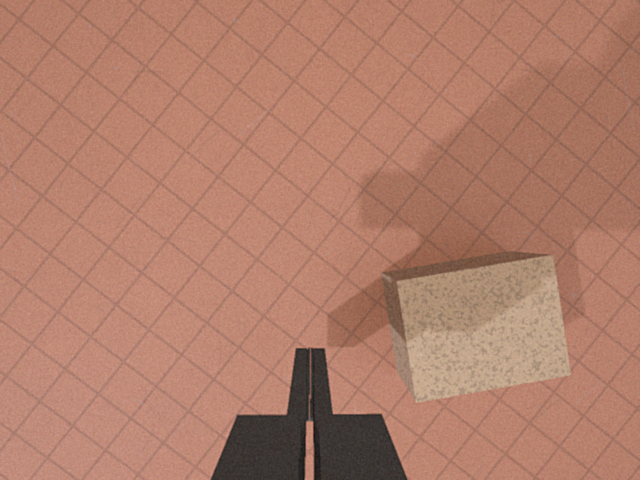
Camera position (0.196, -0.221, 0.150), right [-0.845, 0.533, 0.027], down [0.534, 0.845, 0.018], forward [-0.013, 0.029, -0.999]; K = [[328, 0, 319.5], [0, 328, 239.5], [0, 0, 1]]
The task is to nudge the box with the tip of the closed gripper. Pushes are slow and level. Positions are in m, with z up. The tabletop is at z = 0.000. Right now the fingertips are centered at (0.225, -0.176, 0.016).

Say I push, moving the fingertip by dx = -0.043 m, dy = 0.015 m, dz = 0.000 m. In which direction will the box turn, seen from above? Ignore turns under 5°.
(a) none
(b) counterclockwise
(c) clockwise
a

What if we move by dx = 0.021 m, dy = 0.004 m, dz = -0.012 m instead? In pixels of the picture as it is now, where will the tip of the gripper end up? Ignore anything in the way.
(274, 387)

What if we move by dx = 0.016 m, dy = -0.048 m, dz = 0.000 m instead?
(214, 288)

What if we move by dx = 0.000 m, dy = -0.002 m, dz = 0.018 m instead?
(306, 380)

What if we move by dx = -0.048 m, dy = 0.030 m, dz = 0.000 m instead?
(447, 363)
